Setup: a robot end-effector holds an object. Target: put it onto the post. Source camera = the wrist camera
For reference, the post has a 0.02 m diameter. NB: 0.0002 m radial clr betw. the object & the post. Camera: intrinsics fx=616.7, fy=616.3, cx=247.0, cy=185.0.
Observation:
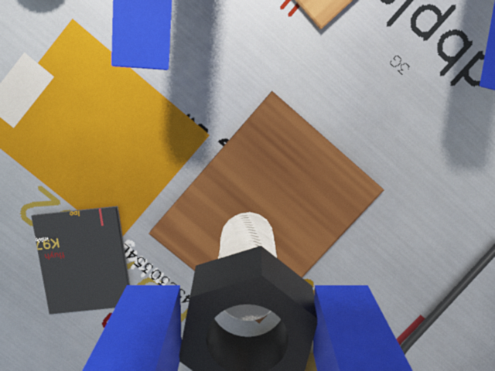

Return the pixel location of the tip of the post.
[247, 290]

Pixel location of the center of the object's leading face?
[247, 304]

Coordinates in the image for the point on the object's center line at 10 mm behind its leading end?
[247, 324]

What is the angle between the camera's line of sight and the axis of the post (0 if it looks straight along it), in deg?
22

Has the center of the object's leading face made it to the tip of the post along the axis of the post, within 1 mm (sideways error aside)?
No

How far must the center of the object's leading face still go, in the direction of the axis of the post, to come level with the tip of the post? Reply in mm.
10.3 mm

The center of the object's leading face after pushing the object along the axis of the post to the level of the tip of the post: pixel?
[247, 290]

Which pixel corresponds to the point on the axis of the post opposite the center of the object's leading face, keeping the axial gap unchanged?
[247, 304]

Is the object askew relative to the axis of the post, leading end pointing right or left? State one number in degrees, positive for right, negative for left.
0

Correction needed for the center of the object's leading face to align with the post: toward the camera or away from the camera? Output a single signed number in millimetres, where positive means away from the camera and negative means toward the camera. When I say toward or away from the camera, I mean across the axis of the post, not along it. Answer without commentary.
0.0

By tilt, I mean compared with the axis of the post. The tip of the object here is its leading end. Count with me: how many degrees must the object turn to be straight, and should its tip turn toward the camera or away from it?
8 degrees, away from the camera.

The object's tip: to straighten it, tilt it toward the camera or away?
Away, by 8°.

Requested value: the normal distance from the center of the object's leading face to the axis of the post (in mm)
0.1

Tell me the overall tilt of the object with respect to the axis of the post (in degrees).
8
